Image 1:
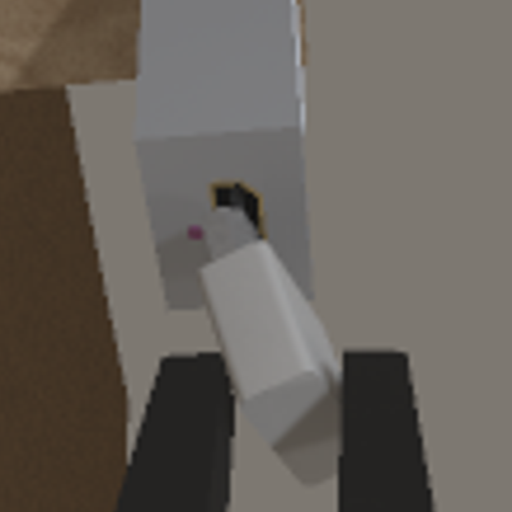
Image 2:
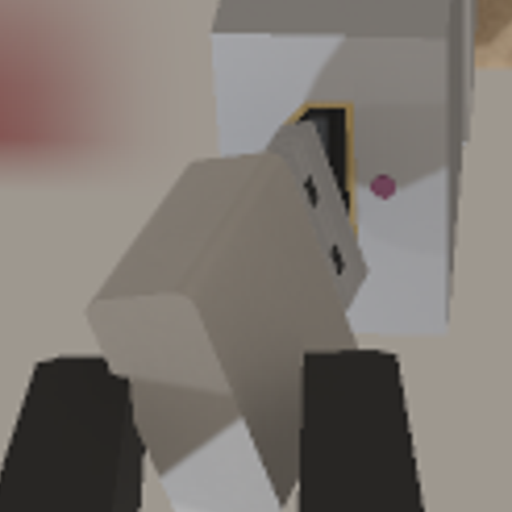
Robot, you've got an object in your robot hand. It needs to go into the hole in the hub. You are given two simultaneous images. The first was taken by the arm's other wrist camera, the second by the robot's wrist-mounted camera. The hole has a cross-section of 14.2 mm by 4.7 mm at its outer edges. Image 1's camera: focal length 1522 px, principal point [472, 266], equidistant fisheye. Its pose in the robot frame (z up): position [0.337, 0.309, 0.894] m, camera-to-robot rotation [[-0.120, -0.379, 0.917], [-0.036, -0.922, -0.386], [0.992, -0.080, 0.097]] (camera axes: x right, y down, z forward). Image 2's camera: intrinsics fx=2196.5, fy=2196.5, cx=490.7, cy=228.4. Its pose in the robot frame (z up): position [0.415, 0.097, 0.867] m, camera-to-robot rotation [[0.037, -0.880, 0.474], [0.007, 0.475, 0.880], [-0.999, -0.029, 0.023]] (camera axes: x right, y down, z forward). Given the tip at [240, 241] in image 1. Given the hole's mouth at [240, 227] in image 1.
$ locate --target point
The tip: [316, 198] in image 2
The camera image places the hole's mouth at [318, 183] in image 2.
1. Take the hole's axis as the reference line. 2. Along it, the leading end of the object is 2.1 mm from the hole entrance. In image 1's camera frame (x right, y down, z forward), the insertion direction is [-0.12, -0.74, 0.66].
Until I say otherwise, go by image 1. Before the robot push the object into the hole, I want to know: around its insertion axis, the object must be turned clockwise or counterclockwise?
Clockwise

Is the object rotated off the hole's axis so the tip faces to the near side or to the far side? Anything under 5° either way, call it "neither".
neither
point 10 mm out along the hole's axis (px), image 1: [242, 294]
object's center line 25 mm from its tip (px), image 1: [302, 413]
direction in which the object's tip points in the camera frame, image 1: [-0.35, -0.72, 0.60]
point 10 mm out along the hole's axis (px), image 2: [305, 259]
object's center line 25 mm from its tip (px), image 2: [198, 392]
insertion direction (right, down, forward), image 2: [0.04, -0.58, 0.81]
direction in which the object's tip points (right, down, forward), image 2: [0.26, -0.55, 0.79]
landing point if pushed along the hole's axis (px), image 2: [319, 183]
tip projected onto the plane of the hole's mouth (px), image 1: [239, 228]
